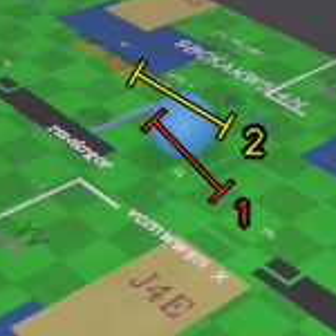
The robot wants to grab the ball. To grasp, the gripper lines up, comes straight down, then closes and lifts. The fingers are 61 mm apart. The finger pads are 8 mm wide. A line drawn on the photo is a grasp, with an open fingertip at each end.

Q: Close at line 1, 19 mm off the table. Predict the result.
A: A finger hits the ball on the way in.
